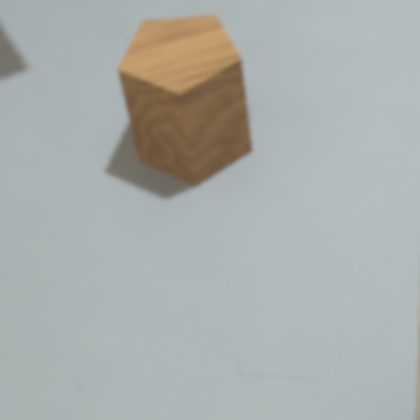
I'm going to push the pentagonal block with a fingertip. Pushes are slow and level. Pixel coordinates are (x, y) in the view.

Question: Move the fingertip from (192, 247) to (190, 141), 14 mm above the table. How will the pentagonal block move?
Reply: It slides along with almost no turn.
